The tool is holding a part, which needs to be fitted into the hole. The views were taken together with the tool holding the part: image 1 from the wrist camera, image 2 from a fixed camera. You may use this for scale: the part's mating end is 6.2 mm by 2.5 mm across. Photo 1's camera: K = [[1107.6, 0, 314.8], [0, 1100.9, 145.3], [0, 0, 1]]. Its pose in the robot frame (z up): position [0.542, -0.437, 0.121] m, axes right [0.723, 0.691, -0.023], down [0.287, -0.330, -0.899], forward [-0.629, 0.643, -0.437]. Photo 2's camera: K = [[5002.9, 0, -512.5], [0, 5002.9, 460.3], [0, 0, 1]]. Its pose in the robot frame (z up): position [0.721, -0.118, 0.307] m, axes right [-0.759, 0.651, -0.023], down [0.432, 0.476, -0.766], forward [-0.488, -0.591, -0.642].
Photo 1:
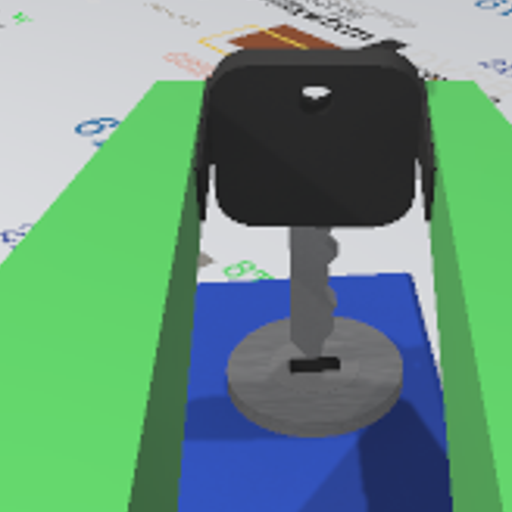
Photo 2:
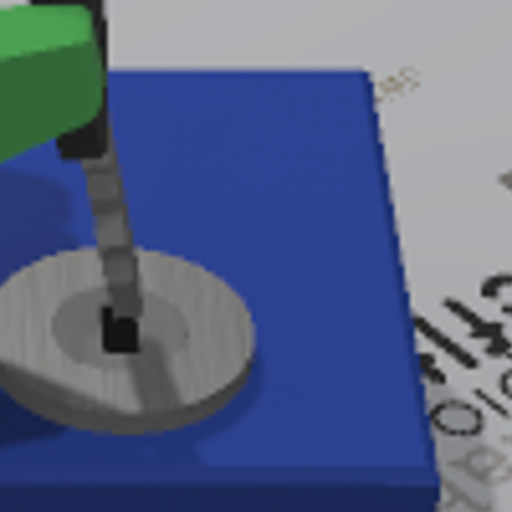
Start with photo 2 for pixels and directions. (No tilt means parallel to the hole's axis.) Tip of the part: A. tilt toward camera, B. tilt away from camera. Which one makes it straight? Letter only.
A

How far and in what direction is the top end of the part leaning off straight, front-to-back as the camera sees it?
2° toward the camera

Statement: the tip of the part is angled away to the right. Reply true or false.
true

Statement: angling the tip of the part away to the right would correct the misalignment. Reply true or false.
false

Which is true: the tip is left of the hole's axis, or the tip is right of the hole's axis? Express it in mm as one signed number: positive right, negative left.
+0.7

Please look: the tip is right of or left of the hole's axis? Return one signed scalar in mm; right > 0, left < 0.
+0.7
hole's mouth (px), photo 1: (314, 364)
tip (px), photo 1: (314, 349)
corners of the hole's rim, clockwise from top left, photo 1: (288, 359), (339, 356), (341, 370), (289, 373)
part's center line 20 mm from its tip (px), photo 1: (314, 241)
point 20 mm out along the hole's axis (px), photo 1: (311, 238)
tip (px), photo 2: (128, 310)
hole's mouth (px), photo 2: (119, 328)
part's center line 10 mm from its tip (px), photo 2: (111, 223)
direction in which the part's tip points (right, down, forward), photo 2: [0.23, 0.74, 0.63]
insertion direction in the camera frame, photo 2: [0.02, 0.77, 0.64]
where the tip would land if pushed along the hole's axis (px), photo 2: (127, 328)
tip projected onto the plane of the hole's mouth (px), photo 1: (314, 361)
